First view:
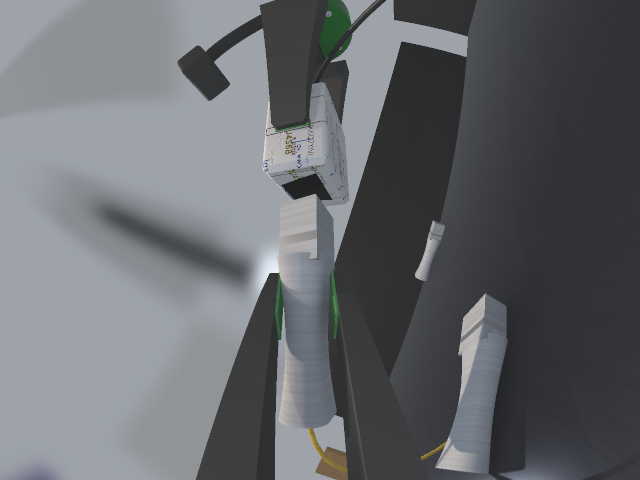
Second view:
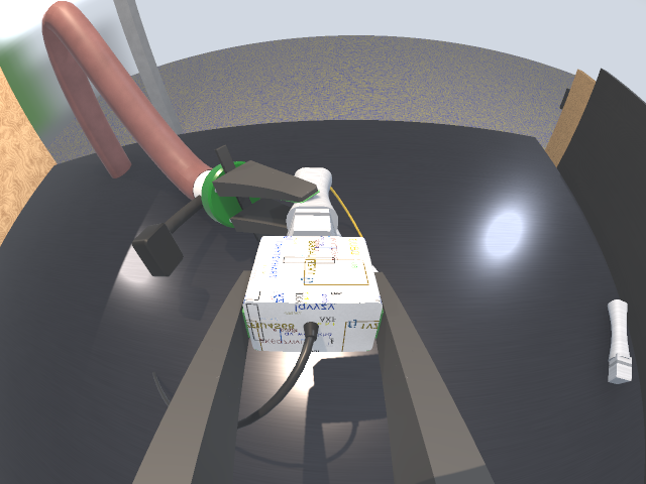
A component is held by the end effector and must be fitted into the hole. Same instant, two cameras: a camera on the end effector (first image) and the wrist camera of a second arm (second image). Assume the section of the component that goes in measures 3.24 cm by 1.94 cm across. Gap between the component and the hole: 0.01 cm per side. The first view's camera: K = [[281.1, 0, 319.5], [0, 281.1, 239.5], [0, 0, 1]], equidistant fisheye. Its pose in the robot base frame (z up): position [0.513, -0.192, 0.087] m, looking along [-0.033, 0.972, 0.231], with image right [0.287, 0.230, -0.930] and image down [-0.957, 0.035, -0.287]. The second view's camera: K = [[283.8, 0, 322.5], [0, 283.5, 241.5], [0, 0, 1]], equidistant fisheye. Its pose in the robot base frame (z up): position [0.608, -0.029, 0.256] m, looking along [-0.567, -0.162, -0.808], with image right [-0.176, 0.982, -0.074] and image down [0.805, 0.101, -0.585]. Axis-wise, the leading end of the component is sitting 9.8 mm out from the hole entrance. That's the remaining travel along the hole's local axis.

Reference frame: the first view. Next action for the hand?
It's lined up and straight, so slide it straight in.
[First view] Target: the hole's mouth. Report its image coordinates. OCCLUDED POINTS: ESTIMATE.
(306, 190)
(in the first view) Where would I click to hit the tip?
(306, 208)
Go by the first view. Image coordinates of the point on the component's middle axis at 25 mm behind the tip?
(306, 258)
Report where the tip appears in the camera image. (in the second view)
(311, 245)
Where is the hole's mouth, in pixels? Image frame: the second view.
(311, 255)
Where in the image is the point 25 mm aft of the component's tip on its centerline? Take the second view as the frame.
(312, 222)
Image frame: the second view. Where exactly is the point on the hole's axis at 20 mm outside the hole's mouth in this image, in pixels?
(312, 235)
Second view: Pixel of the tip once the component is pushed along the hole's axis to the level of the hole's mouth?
(311, 255)
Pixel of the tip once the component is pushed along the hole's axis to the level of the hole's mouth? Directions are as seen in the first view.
(306, 190)
